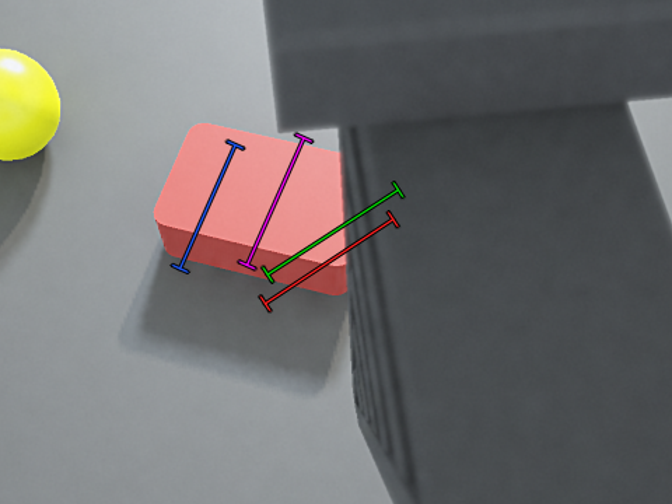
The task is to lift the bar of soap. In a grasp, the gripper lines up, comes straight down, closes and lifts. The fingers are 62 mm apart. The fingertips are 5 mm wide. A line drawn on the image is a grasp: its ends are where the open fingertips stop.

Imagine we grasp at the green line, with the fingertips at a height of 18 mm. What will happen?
It slips out as the fingers close.
